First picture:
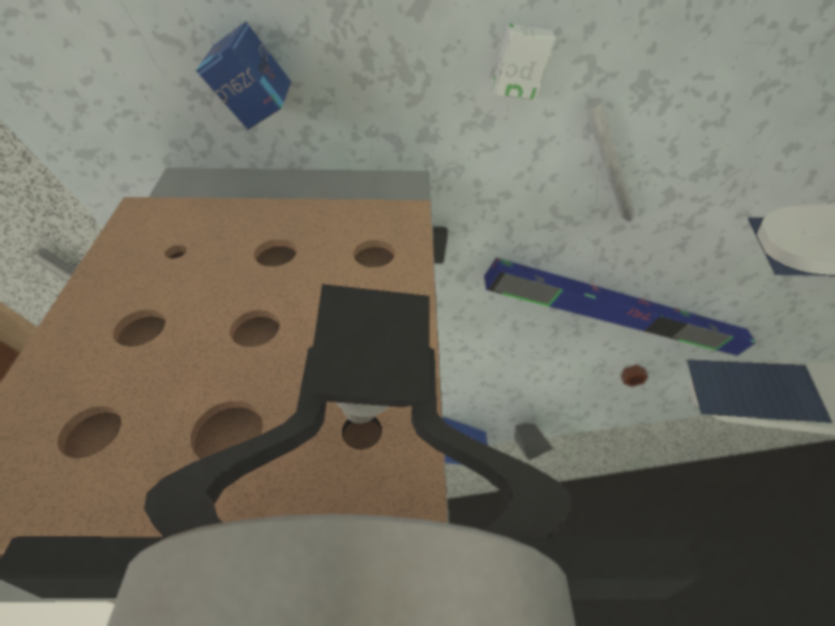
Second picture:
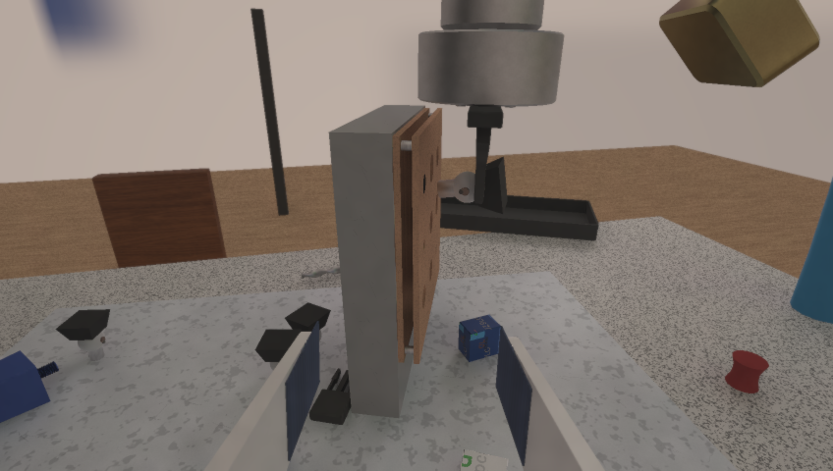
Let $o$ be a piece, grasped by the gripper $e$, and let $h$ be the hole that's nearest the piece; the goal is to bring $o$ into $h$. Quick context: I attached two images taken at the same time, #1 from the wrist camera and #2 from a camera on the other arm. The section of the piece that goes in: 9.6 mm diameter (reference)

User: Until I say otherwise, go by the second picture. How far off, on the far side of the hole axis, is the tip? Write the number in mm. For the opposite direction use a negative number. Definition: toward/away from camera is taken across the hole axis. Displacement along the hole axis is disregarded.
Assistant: 0.9

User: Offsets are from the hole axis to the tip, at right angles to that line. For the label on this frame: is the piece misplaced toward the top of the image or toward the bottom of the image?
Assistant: Bottom

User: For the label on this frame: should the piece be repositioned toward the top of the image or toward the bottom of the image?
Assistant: Top

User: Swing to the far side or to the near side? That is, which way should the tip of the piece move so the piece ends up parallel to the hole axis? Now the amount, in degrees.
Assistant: 10.7° to the near side

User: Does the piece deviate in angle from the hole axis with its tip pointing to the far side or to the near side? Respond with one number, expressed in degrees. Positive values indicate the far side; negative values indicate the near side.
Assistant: 10.7

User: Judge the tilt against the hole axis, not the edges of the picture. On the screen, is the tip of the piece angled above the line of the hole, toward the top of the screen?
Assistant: No

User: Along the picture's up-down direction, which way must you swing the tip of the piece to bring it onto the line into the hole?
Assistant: Upward
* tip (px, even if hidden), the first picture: (360, 405)
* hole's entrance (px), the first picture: (361, 430)
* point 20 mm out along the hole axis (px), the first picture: (356, 389)
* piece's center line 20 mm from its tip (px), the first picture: (366, 372)
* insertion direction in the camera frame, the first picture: [-0.02, 0.67, 0.74]
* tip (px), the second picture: (439, 189)
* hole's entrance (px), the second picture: (424, 183)
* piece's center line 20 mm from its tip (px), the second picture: (475, 186)
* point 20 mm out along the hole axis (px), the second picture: (461, 185)
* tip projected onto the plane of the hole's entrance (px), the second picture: (424, 188)
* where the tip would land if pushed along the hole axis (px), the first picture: (361, 421)

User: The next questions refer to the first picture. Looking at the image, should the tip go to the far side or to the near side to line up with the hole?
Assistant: near side

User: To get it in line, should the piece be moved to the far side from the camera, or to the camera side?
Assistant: To the camera side, 2.7 mm.
